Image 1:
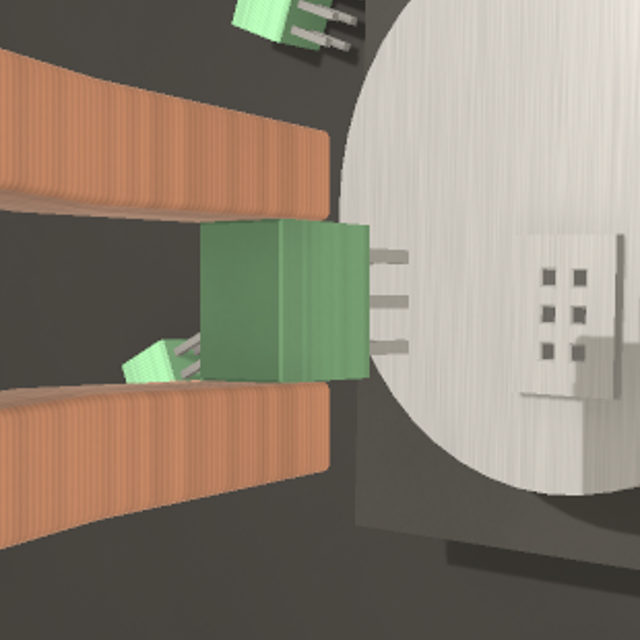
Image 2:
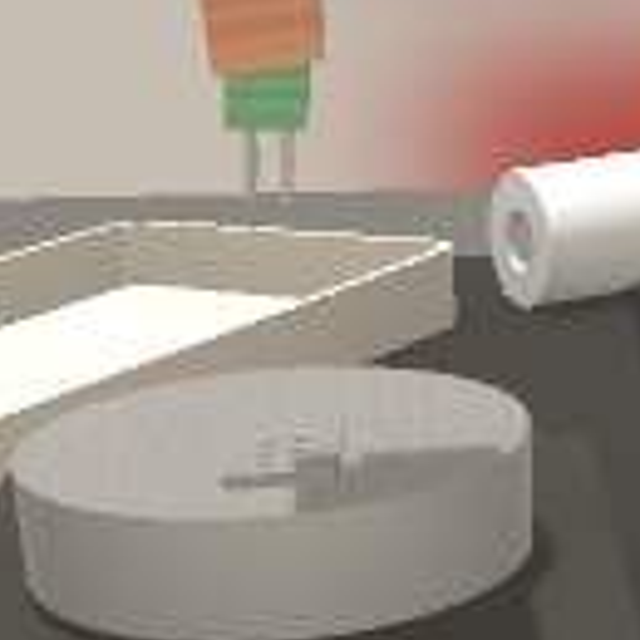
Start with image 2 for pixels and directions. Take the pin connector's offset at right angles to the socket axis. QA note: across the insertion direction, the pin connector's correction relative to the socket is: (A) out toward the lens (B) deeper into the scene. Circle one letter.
A
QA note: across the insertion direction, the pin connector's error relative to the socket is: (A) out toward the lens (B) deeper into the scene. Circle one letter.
B
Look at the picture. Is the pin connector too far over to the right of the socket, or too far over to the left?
right
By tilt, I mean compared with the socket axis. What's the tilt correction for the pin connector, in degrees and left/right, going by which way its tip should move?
4° right
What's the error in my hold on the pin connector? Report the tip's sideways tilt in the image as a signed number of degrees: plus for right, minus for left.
-4°
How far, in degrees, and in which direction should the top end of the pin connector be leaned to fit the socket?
4° to the left
